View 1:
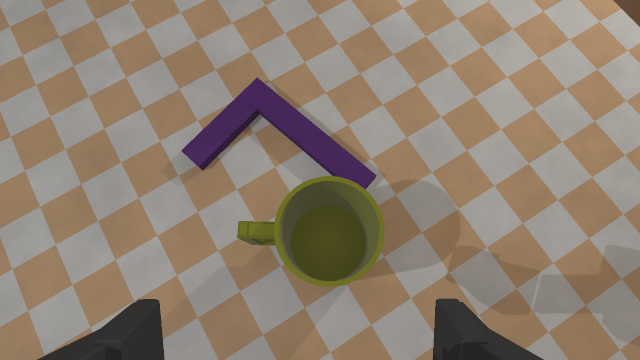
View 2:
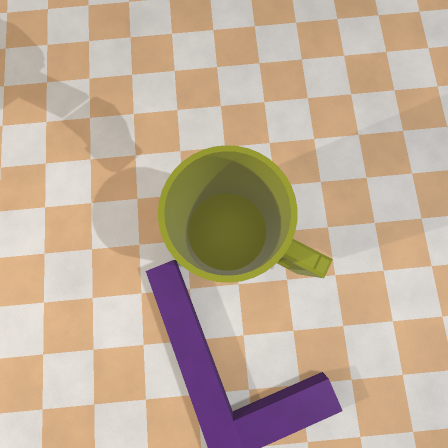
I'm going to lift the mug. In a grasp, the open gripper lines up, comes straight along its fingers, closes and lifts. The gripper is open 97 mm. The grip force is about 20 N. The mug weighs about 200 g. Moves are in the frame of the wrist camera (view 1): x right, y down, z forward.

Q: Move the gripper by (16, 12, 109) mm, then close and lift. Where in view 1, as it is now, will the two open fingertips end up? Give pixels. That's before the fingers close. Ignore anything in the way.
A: (258, 282) and (406, 282)

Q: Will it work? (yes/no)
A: no
